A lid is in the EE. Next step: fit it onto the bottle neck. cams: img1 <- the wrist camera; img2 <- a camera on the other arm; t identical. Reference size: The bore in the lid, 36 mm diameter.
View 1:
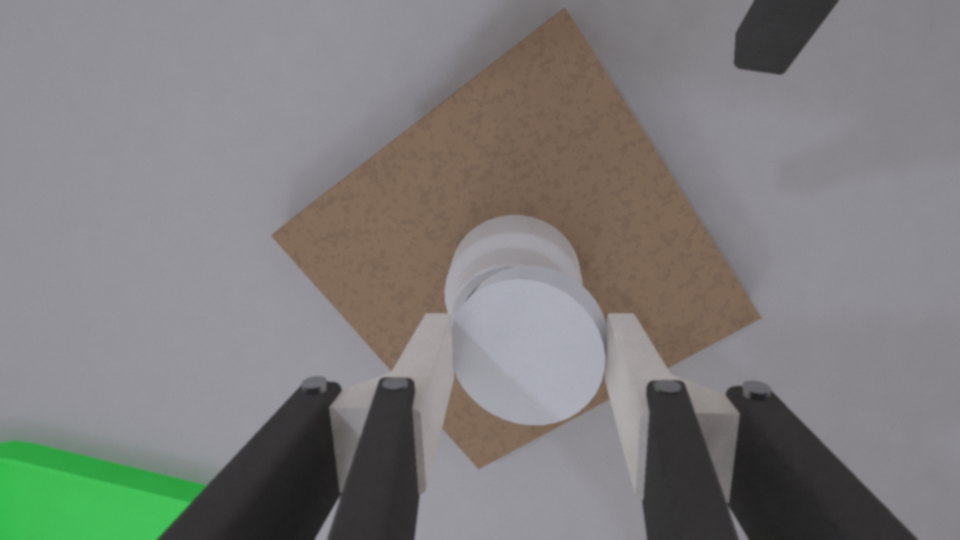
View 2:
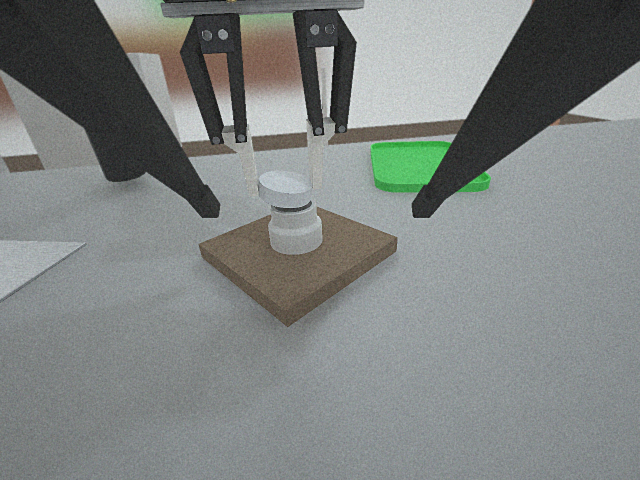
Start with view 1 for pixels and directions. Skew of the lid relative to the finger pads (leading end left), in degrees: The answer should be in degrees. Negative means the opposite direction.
-11
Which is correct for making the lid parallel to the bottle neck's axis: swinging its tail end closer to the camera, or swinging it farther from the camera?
Farther
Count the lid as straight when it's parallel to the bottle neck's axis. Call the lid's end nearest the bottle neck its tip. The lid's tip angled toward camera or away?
away
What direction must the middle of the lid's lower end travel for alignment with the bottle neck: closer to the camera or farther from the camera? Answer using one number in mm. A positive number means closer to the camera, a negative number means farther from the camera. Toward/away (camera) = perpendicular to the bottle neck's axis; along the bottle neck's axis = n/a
0
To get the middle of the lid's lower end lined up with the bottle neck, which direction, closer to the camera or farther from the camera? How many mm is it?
0 mm
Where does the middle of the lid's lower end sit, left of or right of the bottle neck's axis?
Right
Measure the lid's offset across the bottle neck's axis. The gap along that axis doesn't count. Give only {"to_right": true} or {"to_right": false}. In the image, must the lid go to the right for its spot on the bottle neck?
{"to_right": false}
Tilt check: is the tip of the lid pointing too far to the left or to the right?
right
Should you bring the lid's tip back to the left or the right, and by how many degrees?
The left, 11°
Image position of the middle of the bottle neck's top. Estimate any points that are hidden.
(512, 322)
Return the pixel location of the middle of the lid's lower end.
(533, 336)
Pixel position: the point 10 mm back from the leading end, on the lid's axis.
(525, 352)
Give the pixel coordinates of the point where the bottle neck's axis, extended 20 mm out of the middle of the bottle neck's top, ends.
(509, 361)
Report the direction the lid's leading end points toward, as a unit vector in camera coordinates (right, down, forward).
[0.27, -0.29, 0.92]
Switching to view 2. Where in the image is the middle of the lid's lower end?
(284, 195)
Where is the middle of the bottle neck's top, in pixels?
(293, 204)
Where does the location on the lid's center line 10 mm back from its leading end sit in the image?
(286, 183)
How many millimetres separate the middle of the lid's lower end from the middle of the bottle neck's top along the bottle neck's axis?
8 mm
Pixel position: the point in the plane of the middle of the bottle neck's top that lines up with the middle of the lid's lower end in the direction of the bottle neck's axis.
(285, 205)
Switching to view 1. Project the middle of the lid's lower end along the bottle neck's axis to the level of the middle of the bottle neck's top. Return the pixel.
(533, 322)
